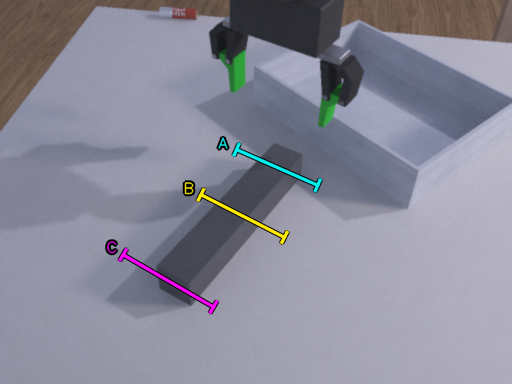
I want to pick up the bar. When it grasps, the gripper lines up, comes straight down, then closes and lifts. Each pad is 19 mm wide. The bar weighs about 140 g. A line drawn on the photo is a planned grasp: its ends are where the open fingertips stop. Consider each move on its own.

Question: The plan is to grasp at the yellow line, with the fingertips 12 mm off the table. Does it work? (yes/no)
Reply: yes

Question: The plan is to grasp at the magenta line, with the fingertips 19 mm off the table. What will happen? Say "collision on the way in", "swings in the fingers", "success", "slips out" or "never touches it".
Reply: success
